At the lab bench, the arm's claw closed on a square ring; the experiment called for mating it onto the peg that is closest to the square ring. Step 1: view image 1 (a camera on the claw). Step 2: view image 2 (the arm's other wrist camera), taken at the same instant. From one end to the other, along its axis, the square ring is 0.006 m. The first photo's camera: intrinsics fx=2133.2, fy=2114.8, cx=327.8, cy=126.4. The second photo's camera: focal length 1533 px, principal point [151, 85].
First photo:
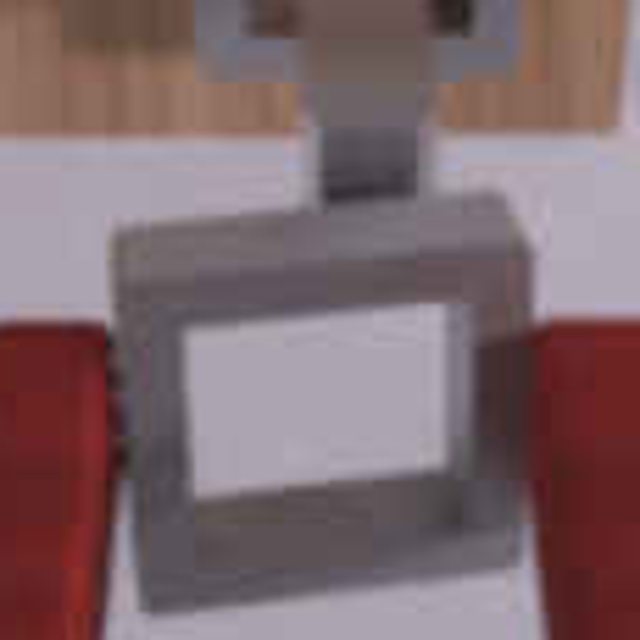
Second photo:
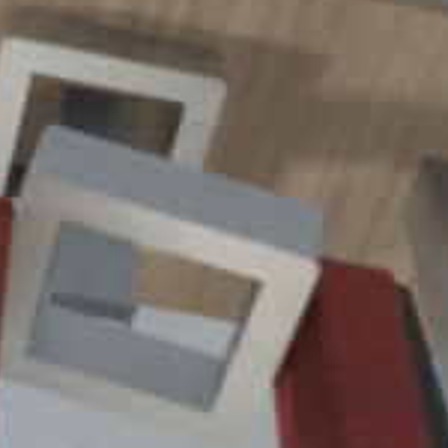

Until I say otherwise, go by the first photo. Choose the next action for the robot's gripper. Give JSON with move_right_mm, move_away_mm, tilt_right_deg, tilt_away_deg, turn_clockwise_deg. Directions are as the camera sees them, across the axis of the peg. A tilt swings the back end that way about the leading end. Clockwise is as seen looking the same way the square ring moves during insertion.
{"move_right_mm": 3.5, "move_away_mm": -12.3, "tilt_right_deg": -10, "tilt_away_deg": 6, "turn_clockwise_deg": 0}

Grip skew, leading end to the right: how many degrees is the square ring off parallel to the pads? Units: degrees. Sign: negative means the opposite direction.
-10
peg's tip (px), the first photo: [369, 170]
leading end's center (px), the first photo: [312, 373]
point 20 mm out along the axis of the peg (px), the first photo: [378, 397]
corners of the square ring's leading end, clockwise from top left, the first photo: [106, 224], [507, 184], [497, 505], [128, 551]
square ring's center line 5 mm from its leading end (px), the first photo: [328, 420]
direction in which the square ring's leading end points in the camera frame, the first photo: [-0.18, -0.45, 0.88]
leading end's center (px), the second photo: [154, 265]
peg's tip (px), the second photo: [84, 340]
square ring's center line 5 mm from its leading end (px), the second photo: [142, 307]
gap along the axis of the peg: 3 mm
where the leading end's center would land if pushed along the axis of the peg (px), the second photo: [154, 240]
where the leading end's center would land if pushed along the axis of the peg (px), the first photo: [312, 339]
